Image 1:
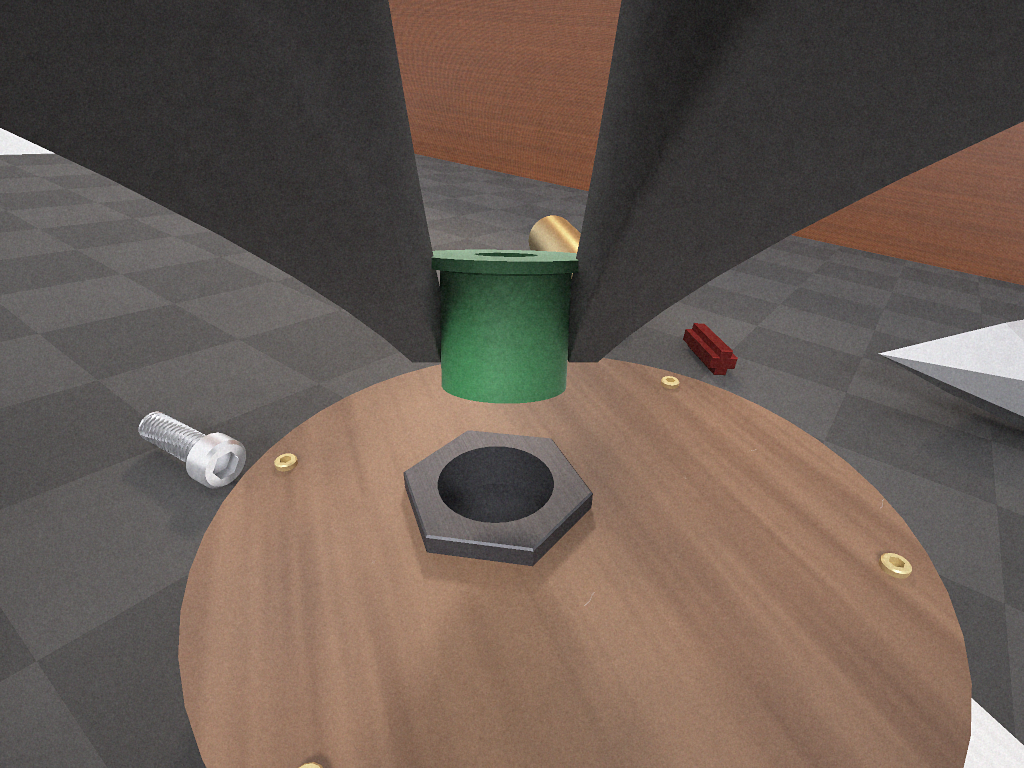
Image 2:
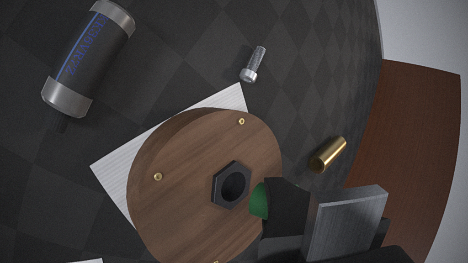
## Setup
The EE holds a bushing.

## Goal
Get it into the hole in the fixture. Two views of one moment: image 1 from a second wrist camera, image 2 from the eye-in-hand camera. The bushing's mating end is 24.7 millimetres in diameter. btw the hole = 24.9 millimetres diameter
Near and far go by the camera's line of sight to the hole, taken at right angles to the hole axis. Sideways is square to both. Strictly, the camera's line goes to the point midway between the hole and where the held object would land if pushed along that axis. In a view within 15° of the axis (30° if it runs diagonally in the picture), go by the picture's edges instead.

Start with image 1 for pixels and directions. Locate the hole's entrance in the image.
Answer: (495, 481)
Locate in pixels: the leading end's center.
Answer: (503, 384)
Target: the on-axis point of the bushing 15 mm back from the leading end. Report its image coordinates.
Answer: (505, 309)
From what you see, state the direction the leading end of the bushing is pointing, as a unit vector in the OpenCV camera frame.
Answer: [-0.02, 0.96, 0.27]
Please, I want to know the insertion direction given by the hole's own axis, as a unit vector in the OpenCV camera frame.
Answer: [0.00, 0.86, 0.50]
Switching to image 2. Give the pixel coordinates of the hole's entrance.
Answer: (233, 187)
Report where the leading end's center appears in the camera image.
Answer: (257, 198)
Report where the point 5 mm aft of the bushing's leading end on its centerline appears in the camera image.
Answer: (263, 200)
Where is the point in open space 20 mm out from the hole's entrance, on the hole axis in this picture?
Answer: (252, 196)
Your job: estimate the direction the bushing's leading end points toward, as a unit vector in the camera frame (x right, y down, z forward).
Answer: [-0.82, -0.13, 0.56]
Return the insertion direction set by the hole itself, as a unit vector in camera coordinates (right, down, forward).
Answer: [-0.65, -0.16, 0.74]
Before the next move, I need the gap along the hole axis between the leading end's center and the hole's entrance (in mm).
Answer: 22.6 mm
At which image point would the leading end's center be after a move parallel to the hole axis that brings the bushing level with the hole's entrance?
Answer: (236, 187)
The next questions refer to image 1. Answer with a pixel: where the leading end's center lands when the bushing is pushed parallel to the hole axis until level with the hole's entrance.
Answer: (503, 473)
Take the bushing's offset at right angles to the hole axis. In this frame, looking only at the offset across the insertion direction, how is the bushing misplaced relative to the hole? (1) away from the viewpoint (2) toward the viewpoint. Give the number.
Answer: 1
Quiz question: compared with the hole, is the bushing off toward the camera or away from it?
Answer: Away from it
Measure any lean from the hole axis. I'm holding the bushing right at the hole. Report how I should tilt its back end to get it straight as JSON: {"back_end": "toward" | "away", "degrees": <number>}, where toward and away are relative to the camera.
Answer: {"back_end": "toward", "degrees": 14}
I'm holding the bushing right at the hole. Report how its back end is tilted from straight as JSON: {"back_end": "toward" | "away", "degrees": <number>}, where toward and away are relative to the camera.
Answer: {"back_end": "away", "degrees": 14}
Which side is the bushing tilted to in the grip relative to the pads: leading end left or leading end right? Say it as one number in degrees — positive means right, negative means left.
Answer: -1
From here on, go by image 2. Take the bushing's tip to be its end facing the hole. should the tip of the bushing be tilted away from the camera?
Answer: yes
